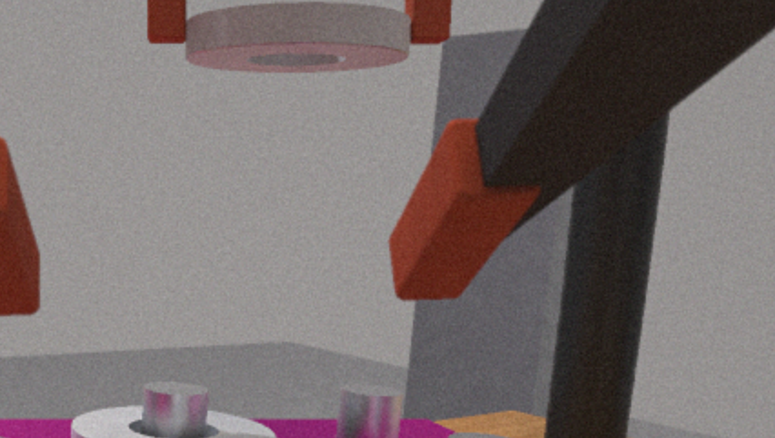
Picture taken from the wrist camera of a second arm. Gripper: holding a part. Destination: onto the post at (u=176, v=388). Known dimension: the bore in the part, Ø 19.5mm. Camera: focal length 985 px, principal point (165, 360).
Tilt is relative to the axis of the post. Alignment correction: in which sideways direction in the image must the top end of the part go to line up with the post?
Right

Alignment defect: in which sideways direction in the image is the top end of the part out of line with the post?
Left

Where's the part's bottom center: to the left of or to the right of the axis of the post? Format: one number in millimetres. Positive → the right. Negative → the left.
19

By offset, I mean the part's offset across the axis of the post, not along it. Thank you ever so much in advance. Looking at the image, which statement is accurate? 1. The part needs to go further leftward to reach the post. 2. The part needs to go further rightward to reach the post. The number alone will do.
1

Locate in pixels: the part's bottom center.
(295, 59)

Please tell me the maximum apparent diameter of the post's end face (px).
65 px

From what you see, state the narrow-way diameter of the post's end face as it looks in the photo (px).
13 px

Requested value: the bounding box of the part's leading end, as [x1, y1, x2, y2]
[186, 43, 408, 72]

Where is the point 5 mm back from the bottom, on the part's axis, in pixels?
(296, 33)

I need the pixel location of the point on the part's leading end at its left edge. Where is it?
(185, 60)

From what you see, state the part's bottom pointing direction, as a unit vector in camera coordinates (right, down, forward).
[0.00, 0.99, 0.17]

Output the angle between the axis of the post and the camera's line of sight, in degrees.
79°

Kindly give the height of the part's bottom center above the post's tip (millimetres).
68 mm

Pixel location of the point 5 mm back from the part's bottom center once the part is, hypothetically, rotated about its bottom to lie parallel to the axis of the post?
(297, 33)

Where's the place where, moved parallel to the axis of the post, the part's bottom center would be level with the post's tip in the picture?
(268, 397)

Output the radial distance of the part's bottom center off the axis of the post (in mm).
20 mm

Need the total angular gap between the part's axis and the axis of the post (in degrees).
3°
